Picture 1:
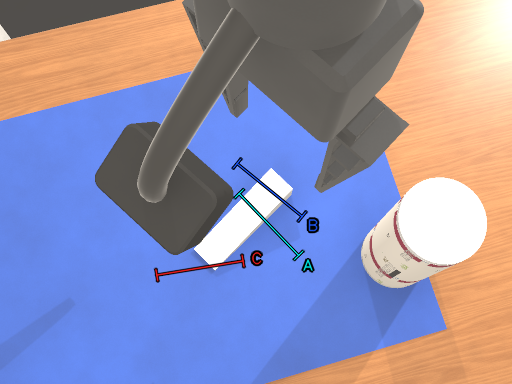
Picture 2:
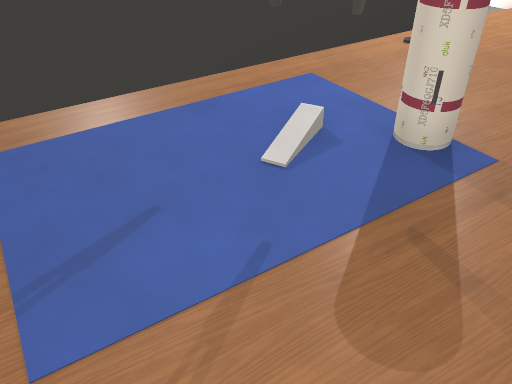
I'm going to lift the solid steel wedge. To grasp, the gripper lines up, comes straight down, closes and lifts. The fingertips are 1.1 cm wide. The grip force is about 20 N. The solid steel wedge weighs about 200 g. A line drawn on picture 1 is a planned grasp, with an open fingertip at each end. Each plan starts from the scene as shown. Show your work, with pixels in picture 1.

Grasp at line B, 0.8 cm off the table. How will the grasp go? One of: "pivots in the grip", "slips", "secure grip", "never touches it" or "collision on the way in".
Open fingertips: (237, 163) and (302, 216)
Way in: clear.
The fingers overlap it by 1.2 cm from their tips.
Width at the pads: 2.3 cm
Once gripped, the pads press on it head-on.
Weight: about 200 g
Center of mass: (252, 210), 2.2 cm horizontally from the middle of where it's gripped
The pads can hold that.
Answer: secure grip

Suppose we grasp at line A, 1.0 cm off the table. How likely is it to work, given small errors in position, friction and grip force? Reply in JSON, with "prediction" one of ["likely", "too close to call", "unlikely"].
Open fingertips: (239, 193) and (298, 255)
Way in: clear.
The fingers overlap it by 0.6 cm from their tips.
Width at the pads: 2.3 cm
Once gripped, the pads press on it head-on.
Weight: about 200 g
Center of mass: (252, 210), 0.1 cm horizontally from the middle of where it's gripped
The pads can hold that.
Answer: {"prediction": "likely"}
